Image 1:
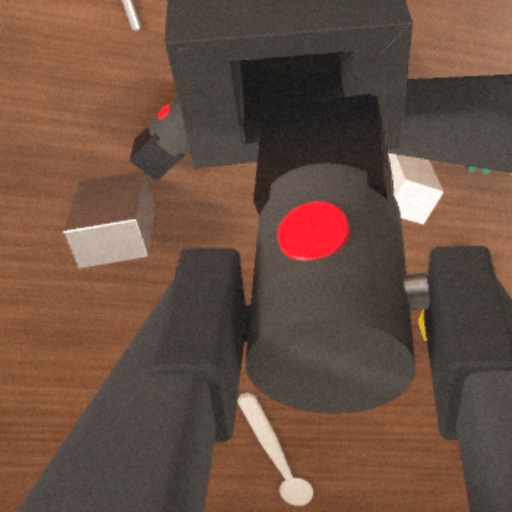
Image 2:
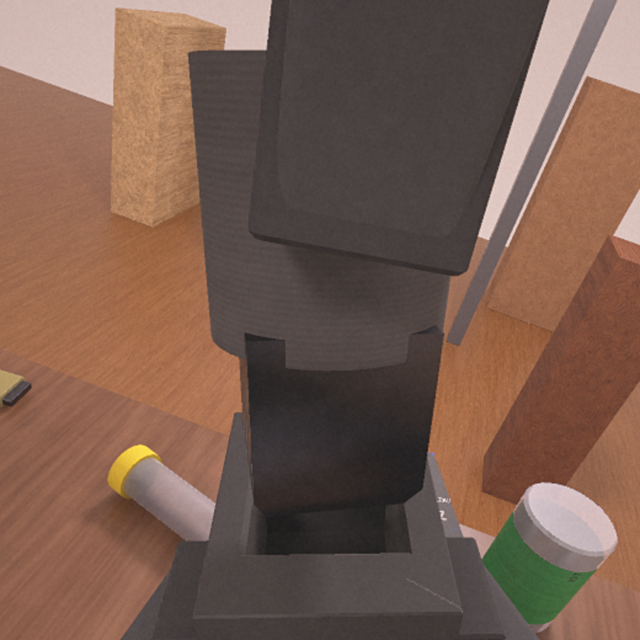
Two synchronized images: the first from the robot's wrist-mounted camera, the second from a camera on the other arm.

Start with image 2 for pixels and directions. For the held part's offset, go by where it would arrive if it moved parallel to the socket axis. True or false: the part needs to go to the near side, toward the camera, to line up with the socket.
False
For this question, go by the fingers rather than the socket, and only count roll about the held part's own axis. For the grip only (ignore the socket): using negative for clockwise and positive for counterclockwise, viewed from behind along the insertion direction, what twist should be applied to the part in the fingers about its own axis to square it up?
-10°
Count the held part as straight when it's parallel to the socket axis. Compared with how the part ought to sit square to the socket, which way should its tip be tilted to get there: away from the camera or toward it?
Away from the camera
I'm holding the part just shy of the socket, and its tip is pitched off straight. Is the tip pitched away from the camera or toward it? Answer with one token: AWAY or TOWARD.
TOWARD
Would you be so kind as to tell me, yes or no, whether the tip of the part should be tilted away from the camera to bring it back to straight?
Yes
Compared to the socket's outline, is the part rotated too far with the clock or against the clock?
against
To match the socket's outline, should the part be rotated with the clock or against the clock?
with
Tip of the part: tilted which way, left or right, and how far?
2° to the left
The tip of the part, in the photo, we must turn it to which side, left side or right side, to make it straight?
right
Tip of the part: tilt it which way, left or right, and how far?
2° to the right
